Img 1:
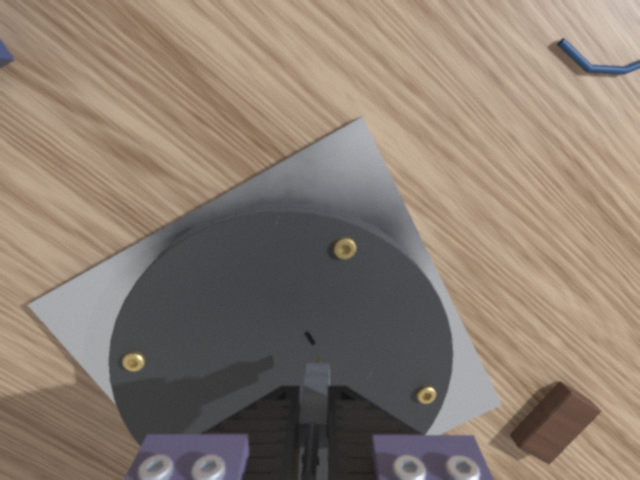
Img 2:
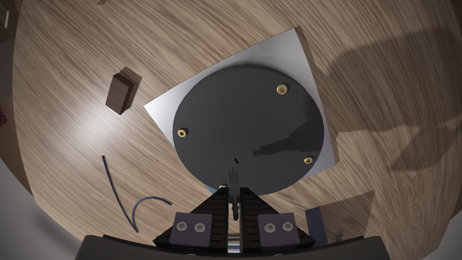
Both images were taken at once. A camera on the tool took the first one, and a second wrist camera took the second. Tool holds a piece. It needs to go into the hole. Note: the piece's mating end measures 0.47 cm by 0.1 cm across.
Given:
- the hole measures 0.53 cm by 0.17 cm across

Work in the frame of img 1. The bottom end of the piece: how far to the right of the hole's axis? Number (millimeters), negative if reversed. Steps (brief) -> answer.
Leading end at [319, 362], hole at [309, 338]
Gap along the axis ≈ 11.0 mm
Pushed straight in, it lands at [316, 341]
Its miss has a component of 6.6 px to the right
Scale that way ≈ 3.24 px/mm
Offset = 6.6 / 3.24 = 2.0 mm
Answer: +2.0
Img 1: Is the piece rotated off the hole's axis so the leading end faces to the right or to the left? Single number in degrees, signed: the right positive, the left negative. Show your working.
Leading end at [319, 362]
30 mm back along its center line: [311, 447]
If it were straight, that would be at [330, 442]
The difference has a component of 19.1 px to the left
At about 4.57 px/mm, that's 19.1 / 4.57 = 4.2 mm
Its back end leans asin(4.2 / 30) = 8° that way, so its leading end points to the right
Answer: +8
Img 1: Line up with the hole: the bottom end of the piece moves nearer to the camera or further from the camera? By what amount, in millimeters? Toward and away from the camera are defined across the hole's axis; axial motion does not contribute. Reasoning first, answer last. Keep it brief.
Img 1: leading end at [319, 362], hole at [309, 338]
Img 2: leading end at [232, 170], hole at [236, 161]
Let g be the gap along the axis, d the offset away from img 1's camera, and s the offset to the right in img 1
s ≈ 2.0 mm
In img 1 it looks 6.8 mm out along the axis: 0.52 g + 0.85 d - 0.01 s = 6.8
In img 2 it looks 6.4 mm out along the axis: 0.65 g - 0.75 d + 0.11 s = 6.4
Solving: g = 11.0 mm, d = 1.3 mm
Answer: Nearer, 1.3 mm
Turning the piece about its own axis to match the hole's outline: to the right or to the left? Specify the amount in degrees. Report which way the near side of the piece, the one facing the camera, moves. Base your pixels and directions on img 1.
Left, 28°
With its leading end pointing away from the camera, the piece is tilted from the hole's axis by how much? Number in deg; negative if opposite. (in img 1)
-2
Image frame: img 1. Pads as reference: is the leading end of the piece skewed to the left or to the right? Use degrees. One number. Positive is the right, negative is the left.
+3
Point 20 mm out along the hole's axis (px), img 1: [313, 378]
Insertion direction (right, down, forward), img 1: [-0.08, -0.31, 0.95]
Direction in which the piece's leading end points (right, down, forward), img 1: [0.06, -0.36, 0.93]
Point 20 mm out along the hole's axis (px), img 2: [234, 180]
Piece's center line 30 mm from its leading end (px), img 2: [234, 203]
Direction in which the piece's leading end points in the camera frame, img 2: [-0.04, -0.48, 0.88]
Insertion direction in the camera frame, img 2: [0.09, -0.52, 0.85]
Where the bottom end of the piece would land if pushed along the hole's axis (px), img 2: [233, 159]
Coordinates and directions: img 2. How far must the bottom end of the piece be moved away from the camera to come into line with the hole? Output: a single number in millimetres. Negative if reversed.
+1.0
